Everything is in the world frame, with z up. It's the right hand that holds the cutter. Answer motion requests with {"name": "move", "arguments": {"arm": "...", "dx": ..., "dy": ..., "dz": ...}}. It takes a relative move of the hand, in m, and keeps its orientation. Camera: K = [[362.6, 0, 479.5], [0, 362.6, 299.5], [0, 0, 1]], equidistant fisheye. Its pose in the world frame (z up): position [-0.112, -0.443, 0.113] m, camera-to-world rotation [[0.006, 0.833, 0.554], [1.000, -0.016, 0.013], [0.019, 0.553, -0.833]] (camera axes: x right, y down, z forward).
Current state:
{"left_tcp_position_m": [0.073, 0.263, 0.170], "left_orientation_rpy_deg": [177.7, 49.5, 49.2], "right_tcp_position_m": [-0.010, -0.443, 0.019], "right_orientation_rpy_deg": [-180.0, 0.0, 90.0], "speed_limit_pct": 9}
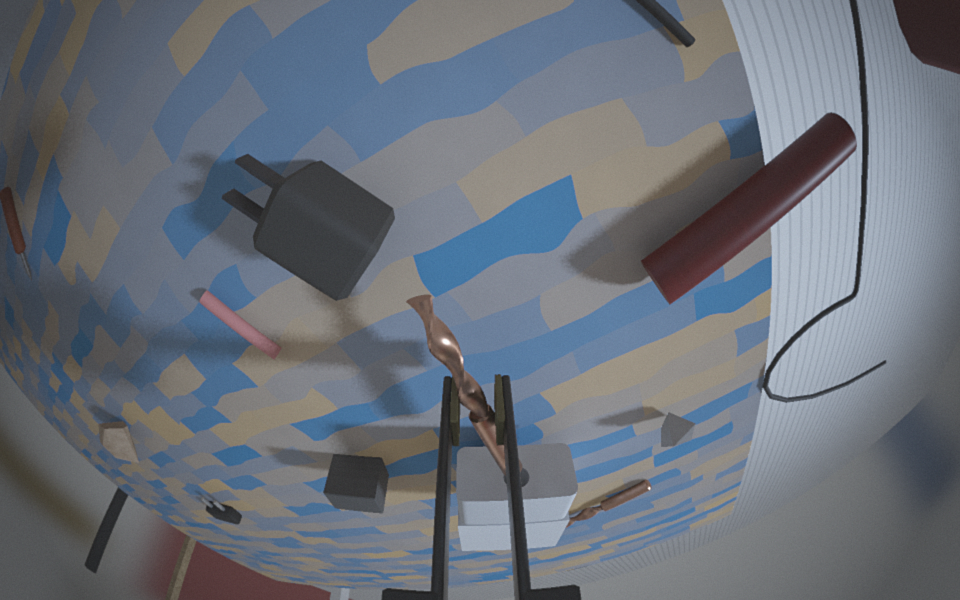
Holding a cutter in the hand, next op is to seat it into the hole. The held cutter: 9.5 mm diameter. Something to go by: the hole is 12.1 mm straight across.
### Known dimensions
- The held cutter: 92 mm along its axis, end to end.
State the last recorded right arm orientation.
[-180.0, 0.0, 90.0]
